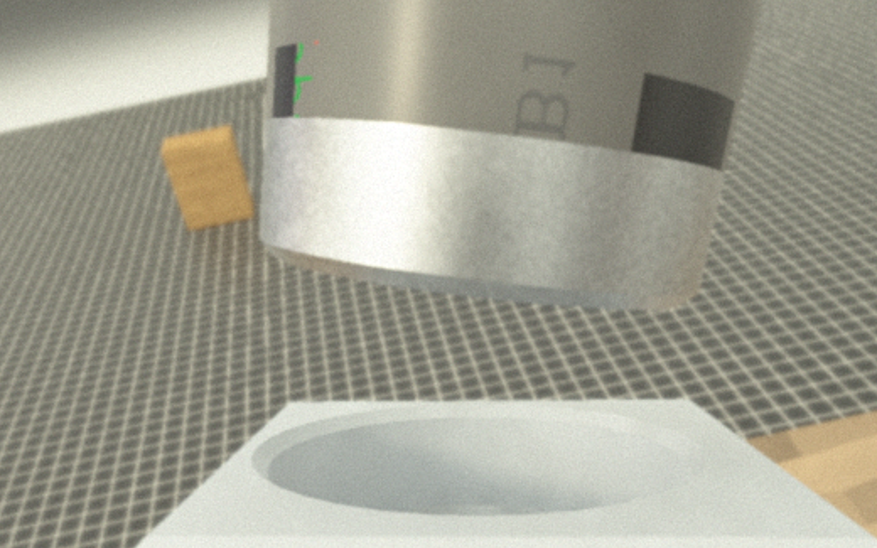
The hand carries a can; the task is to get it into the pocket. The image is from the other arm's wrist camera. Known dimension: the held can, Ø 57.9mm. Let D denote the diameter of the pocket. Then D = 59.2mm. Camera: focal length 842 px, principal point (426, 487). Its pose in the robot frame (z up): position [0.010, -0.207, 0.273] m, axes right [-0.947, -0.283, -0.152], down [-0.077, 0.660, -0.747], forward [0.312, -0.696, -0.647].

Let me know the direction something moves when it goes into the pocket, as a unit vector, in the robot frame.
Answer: [0.00, 0.43, -0.90]
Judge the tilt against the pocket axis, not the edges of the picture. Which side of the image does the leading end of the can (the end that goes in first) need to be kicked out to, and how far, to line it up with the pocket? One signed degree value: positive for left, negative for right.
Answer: -7°
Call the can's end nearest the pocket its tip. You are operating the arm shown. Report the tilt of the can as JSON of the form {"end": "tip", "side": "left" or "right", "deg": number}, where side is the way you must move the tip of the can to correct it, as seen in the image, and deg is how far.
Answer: {"end": "tip", "side": "right", "deg": 7}
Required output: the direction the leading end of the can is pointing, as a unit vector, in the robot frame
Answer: [0.13, 0.43, -0.90]
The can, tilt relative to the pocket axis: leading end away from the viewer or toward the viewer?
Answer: Away
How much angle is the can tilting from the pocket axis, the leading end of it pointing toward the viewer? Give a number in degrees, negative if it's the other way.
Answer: -2
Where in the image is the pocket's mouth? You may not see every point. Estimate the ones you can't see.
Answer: (475, 445)
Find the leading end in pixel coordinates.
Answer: (476, 276)
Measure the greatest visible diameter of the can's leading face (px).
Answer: 407 px
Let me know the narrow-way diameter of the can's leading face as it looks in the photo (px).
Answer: 35 px
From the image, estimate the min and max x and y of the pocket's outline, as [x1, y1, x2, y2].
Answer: [267, 406, 689, 509]
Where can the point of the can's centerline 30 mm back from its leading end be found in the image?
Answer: (508, 28)
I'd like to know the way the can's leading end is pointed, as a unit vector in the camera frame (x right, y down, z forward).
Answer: [-0.11, 0.94, 0.33]
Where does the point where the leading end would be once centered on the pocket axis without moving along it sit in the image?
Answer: (475, 276)
